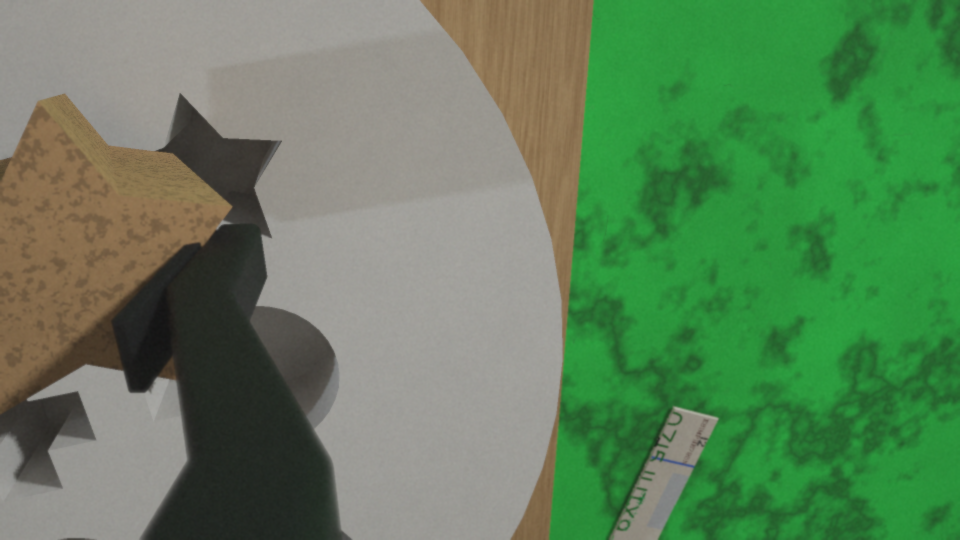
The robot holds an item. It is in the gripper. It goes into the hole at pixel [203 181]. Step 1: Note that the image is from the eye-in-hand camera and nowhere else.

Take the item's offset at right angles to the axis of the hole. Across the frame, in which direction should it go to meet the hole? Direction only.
right

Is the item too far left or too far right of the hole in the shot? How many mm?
Left, 24 mm

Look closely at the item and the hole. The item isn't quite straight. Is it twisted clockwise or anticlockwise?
clockwise

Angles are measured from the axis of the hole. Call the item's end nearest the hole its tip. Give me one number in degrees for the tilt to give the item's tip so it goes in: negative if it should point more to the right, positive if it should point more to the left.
-15°

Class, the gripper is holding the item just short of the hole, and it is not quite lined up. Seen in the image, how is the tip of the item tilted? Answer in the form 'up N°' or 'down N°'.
down 5°

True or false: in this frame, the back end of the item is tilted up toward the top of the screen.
True

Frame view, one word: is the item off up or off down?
up

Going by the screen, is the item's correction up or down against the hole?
The correction is down on the screen.
